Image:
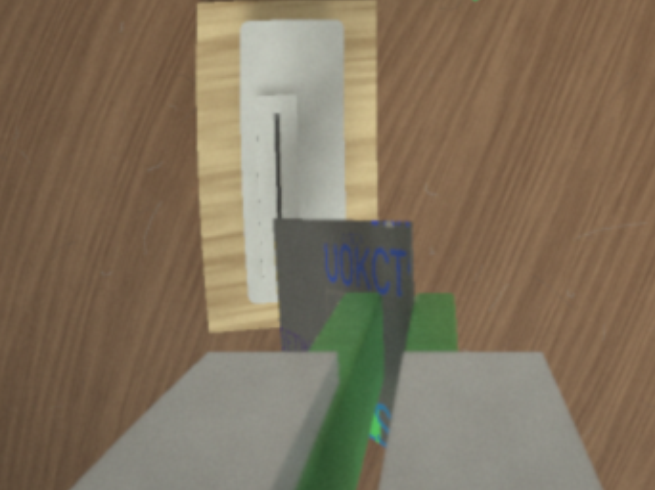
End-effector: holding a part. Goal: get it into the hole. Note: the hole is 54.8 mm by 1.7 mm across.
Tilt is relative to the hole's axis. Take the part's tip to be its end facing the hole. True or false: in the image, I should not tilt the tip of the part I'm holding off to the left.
True
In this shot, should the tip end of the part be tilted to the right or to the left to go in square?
It should be tilted to the right.
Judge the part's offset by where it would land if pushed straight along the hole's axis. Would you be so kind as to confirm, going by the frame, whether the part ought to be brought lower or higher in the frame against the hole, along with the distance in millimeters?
Higher, 36.3 mm
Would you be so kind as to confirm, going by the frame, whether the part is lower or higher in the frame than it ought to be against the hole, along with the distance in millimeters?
Lower, 36.3 mm
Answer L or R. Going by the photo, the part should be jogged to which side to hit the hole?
R
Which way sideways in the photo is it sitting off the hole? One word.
left
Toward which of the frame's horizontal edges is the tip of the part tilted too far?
Toward the bottom edge
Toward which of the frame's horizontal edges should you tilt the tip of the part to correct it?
Toward the top edge
